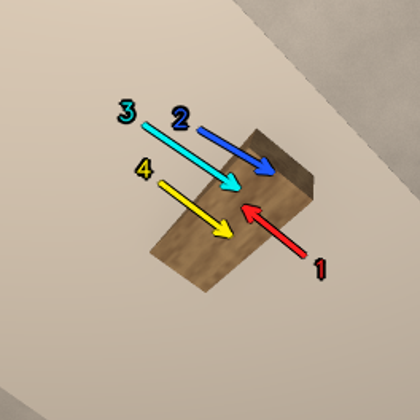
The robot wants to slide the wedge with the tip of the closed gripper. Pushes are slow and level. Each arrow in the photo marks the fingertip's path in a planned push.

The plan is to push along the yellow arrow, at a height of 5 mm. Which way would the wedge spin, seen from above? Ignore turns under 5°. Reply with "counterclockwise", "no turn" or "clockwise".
counterclockwise
